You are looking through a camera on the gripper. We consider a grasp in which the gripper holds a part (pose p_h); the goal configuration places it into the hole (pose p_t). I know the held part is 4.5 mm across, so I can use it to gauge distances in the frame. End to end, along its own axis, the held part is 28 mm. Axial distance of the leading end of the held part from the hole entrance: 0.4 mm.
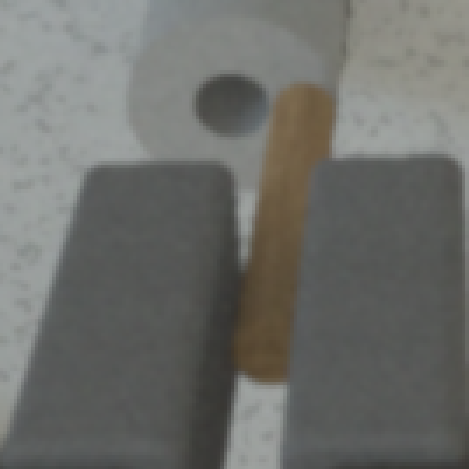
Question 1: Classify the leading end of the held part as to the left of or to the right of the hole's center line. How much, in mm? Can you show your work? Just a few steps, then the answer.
Tip at (304, 108), hole at (232, 105)
Gap along the axis ≈ 0.4 mm
Pushed straight in, it lands at (305, 105)
Its miss has a component of 72.3 px to the right
Scale that way ≈ 14.21 px/mm
Offset = 72.3 / 14.21 = 5.1 mm
=> right, 5.1 mm
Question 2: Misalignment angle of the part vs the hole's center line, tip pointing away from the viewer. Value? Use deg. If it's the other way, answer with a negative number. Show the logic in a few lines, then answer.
If it were straight, the part would be seen about 36° from end-on
It's seen about 29° from end-on
Its back end leans 36 - 29 = 7° toward the viewer, so its tip points away from the viewer
=> 7
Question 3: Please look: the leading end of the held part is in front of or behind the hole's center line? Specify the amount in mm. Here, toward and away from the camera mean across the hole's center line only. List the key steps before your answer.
Tip at (304, 108), hole at (232, 105)
Gap along the axis ≈ 0.4 mm
Pushed straight in, it lands at (305, 105)
Its miss has a component of 9.6 px toward the viewer
Scale that way ≈ 11.84 px/mm
Offset = 9.6 / 11.84 = 0.8 mm
=> in front, 0.8 mm
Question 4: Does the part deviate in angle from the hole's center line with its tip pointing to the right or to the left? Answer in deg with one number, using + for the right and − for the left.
1
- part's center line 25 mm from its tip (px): (274, 320)
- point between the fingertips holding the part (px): (279, 243)
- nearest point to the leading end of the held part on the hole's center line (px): (231, 108)
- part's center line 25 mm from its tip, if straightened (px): (277, 362)
